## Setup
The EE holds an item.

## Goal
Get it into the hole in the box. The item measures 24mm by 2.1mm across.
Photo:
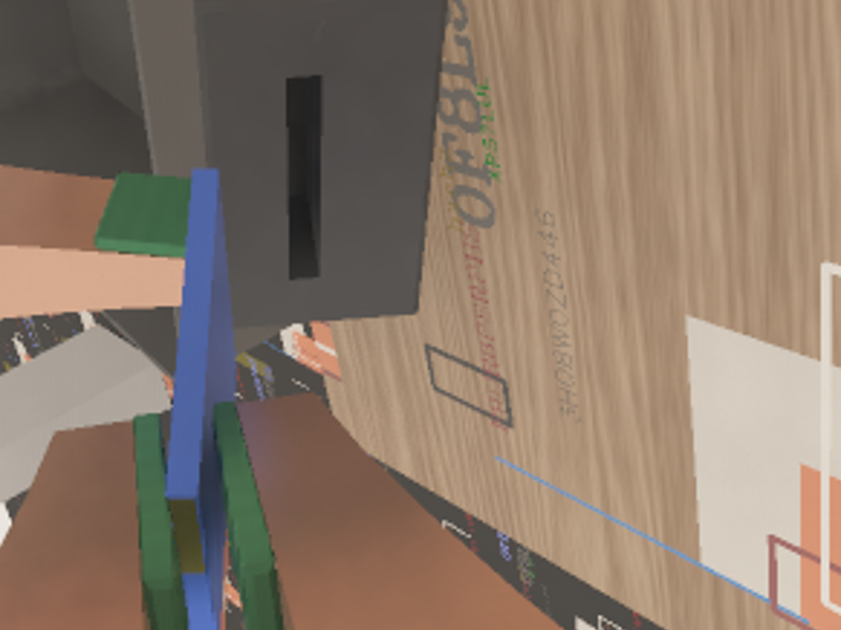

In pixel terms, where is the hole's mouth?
[304, 185]
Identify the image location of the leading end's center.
[216, 273]
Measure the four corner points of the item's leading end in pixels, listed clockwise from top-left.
[192, 167], [218, 167], [236, 363], [214, 363]
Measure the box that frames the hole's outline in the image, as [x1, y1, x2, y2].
[286, 74, 322, 280]
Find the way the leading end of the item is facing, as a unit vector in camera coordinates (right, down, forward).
[0.05, -0.75, 0.65]
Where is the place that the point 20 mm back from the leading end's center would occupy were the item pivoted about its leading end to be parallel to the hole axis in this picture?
[230, 457]
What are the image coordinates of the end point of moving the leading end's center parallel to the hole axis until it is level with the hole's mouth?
[209, 180]
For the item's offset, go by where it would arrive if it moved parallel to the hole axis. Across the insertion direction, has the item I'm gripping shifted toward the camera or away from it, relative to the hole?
It has shifted toward the camera.
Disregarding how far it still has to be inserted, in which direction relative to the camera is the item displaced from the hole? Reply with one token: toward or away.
toward
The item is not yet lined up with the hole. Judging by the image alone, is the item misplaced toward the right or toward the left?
Toward the left
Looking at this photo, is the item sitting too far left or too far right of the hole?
It's sitting too far left.
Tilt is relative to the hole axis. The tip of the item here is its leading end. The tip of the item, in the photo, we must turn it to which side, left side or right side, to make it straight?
left
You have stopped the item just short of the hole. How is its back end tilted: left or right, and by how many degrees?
Left, 5°
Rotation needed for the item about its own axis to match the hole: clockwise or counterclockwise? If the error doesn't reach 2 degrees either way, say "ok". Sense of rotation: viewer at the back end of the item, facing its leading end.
ok
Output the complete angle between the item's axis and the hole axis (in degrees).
5 degrees
